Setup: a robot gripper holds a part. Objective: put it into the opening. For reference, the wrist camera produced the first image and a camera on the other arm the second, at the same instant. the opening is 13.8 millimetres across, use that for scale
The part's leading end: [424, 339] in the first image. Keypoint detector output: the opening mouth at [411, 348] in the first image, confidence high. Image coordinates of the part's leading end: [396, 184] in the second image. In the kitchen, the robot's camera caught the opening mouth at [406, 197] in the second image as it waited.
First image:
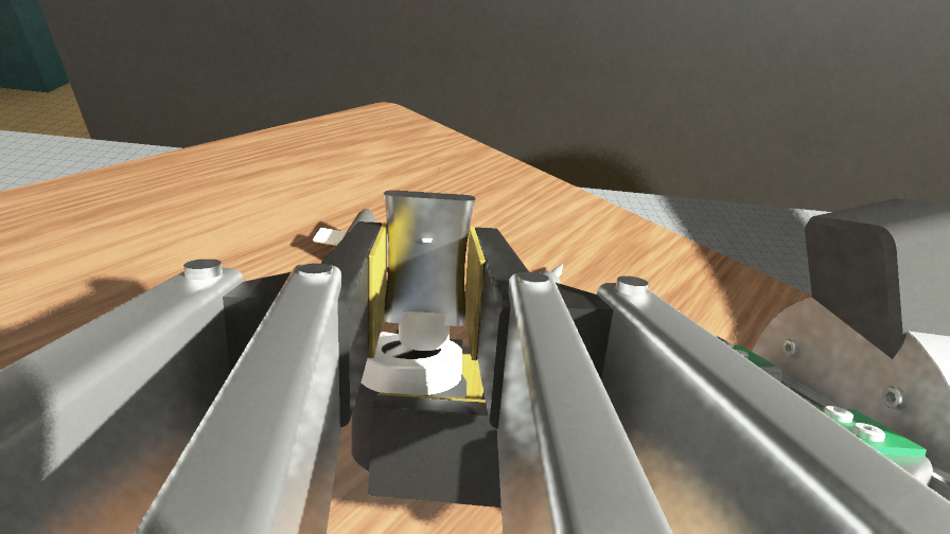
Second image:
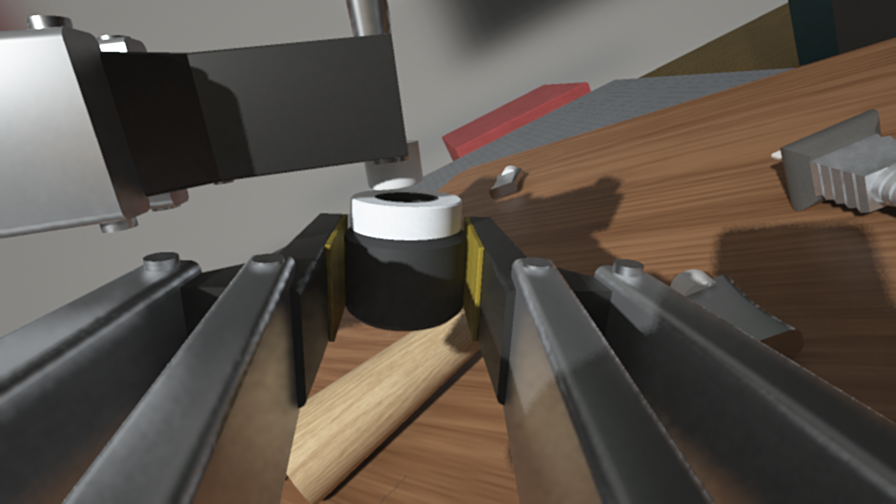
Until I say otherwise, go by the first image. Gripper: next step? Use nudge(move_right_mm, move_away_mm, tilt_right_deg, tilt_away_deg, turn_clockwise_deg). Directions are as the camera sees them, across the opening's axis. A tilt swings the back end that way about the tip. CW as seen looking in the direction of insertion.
nudge(-2.9, 2.6, 0, 9, 0)
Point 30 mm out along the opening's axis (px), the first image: [415, 227]
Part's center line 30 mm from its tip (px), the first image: [429, 217]
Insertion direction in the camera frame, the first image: [-0.05, 0.99, 0.16]
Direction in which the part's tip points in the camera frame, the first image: [-0.07, 0.95, 0.31]
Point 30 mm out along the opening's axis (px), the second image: [409, 54]
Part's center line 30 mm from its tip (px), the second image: [373, 34]
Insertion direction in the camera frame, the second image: [-0.04, 0.96, 0.28]
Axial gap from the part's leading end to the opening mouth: 0.0033 m
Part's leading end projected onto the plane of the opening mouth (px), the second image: [395, 199]
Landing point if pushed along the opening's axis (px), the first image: [423, 352]
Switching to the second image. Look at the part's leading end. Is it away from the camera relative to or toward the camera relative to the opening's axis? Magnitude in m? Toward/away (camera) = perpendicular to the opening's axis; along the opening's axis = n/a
Toward, 0.0031 m
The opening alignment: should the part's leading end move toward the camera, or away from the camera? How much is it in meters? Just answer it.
Away, 0.0031 m
